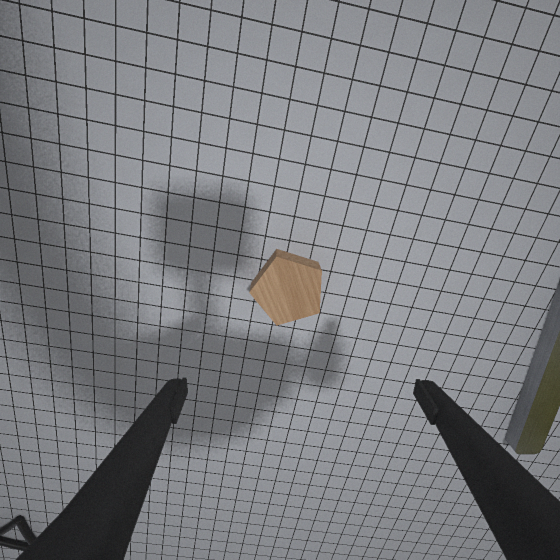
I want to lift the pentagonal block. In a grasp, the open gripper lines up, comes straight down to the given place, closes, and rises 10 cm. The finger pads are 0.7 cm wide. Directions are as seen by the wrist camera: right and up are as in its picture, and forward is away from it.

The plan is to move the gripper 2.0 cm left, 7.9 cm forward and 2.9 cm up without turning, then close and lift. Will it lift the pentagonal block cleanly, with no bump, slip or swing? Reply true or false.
true

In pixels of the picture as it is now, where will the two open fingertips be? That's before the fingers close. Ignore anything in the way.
(192, 293) and (326, 295)

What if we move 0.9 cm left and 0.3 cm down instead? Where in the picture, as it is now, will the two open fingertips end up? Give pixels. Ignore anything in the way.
(161, 392) and (388, 393)
